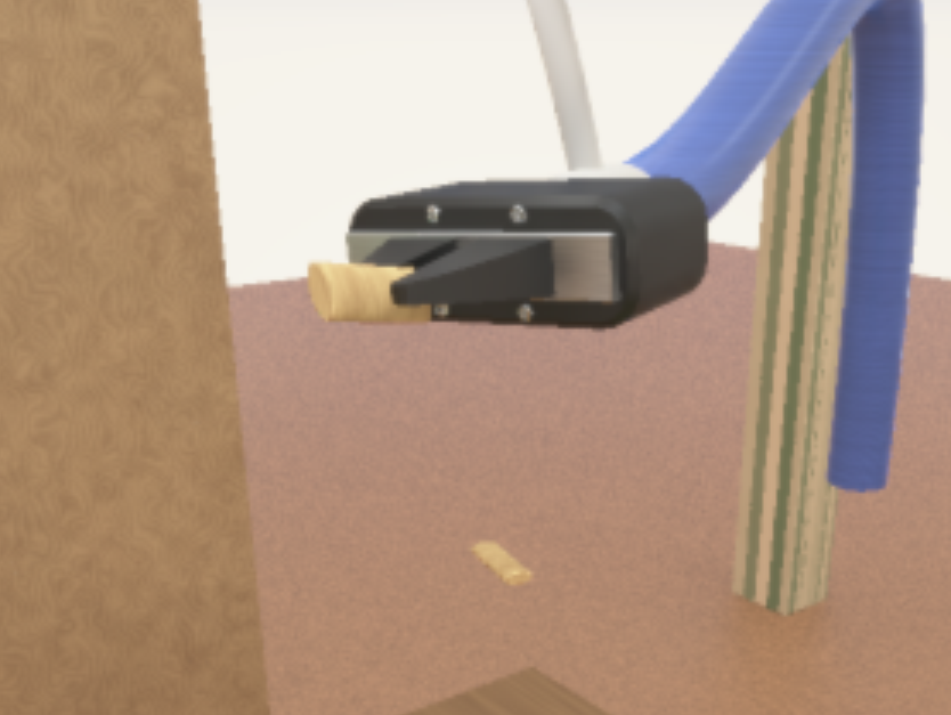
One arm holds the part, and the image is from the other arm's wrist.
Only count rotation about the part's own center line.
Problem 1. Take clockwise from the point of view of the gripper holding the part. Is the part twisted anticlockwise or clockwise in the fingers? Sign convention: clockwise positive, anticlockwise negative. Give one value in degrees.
+21
